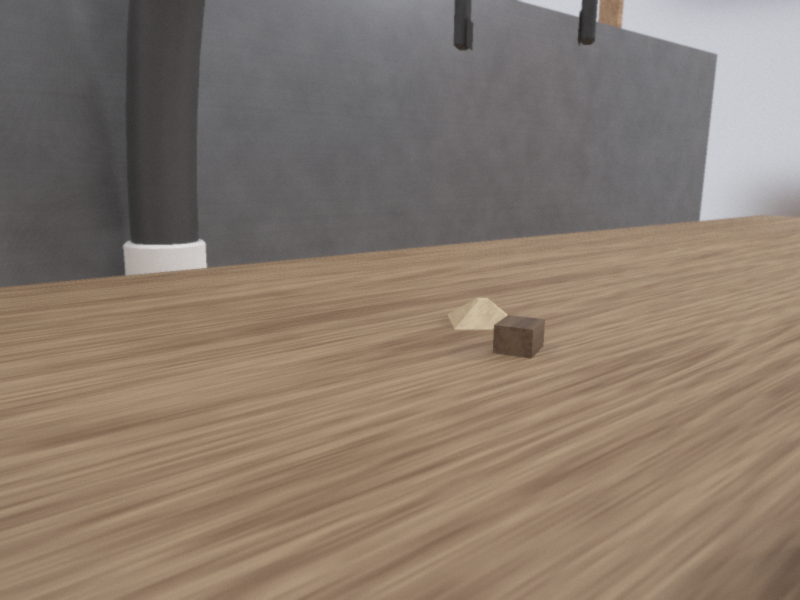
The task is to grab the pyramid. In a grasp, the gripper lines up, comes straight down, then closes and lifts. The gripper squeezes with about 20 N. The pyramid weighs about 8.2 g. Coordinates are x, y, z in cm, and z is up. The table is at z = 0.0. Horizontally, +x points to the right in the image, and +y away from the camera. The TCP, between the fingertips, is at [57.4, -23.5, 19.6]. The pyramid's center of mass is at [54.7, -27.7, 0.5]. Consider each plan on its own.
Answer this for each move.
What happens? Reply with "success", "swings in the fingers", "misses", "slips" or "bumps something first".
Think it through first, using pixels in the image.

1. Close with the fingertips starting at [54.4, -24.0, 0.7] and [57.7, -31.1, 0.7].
Open fingertips: [472, 301] and [533, 324]
Their height above the table: 0.7 cm
Way in: clear.
The fingers overlap it by 1.0 cm from their tips.
They meet a corner or a slope.
That's too steep for friction to hold.
Answer: slips

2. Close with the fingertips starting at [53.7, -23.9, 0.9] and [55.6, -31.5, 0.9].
Open fingertips: [464, 298] and [503, 321]
Their height above the table: 0.9 cm
Way in: clear.
The fingers overlap it by 0.7 cm from their tips.
They meet a corner or a slope.
That's too steep for friction to hold.
Answer: slips
